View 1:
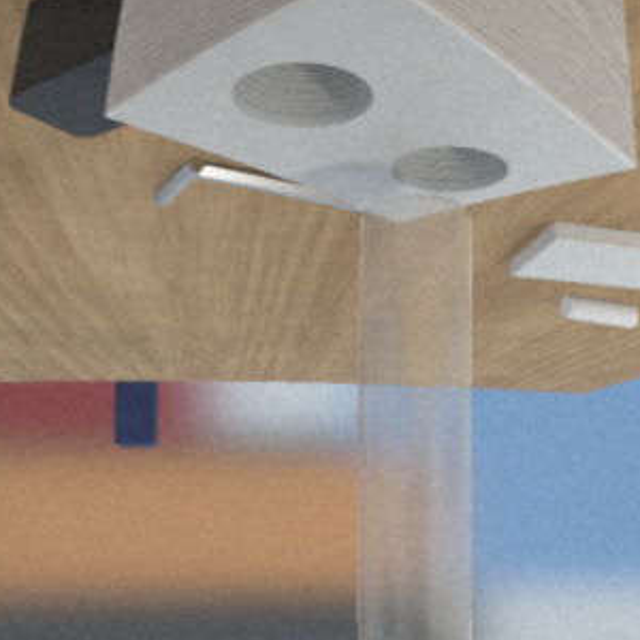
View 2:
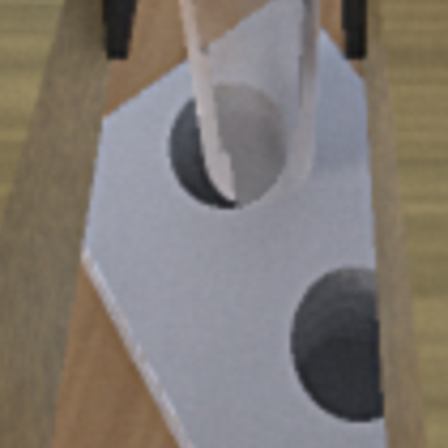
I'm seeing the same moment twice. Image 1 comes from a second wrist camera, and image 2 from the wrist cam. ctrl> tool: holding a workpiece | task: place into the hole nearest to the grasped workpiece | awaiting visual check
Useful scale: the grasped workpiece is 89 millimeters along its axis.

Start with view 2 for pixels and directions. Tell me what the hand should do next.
Move the workpiece 4 mm left and 4 mm farther from the camera. Then guide it straight in.

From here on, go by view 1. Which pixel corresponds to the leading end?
x=416, y=211

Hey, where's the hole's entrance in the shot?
x=450, y=170

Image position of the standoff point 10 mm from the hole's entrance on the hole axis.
x=450, y=232

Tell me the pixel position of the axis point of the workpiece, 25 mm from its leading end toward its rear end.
x=414, y=382

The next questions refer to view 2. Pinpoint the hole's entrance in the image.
x=228, y=143

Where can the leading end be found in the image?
x=259, y=148

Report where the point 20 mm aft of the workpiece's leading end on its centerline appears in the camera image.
x=256, y=93

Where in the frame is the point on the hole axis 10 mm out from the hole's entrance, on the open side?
x=225, y=117

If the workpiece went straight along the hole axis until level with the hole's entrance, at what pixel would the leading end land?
x=260, y=168

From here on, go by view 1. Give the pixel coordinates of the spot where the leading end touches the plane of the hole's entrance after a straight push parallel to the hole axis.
x=416, y=161
